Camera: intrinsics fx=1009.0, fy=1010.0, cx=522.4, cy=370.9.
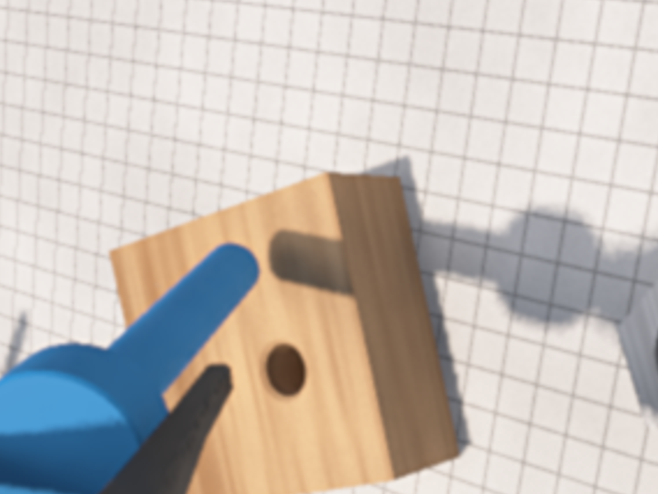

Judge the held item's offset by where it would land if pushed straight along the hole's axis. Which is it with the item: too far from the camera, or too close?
Too close to the camera, 2.7 mm.

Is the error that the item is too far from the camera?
No

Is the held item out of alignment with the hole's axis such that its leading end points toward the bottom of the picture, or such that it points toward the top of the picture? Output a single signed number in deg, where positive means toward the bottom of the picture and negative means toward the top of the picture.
-17

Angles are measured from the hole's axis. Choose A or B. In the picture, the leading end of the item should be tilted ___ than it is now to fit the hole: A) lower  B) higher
A

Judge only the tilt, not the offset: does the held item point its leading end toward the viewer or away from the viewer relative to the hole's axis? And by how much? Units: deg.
28° away

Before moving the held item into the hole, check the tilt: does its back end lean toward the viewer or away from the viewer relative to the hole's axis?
toward

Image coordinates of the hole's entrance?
[282, 370]

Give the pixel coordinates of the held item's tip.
[233, 268]

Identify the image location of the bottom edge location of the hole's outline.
[286, 397]

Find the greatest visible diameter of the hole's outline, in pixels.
55

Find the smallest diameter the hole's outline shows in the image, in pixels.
41

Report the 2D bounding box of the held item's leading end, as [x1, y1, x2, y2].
[206, 242, 260, 294]

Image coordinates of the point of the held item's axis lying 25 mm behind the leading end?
[196, 307]

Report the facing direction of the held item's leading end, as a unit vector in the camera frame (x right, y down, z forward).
[0.00, -0.37, 0.93]

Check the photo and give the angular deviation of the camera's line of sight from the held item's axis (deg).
22

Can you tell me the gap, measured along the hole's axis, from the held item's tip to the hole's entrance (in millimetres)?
13.3

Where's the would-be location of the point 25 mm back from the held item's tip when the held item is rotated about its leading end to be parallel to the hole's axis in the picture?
[132, 273]

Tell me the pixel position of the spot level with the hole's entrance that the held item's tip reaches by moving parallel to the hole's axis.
[279, 266]
